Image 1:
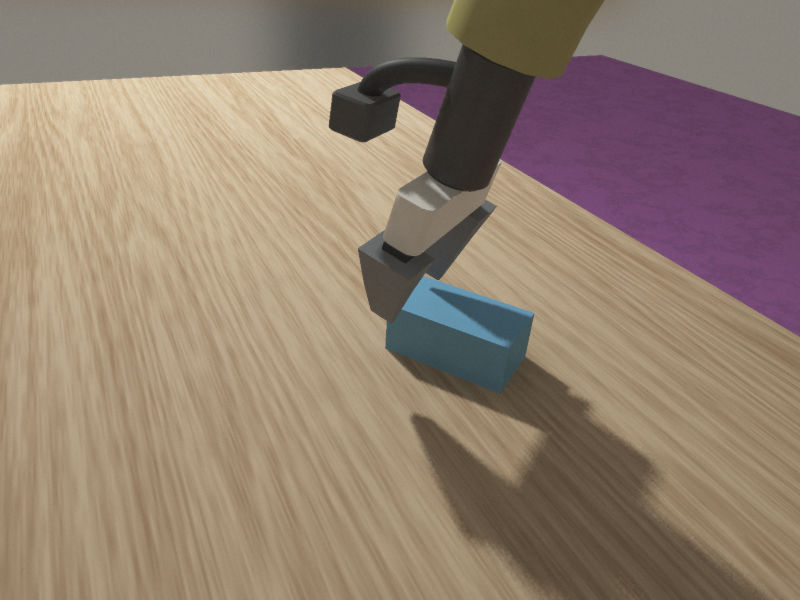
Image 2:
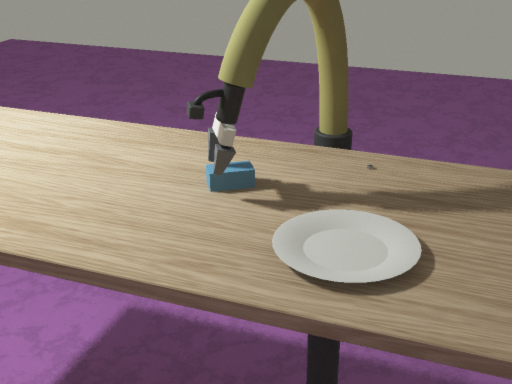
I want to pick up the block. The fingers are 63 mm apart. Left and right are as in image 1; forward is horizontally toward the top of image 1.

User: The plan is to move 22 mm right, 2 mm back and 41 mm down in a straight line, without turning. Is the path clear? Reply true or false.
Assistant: false
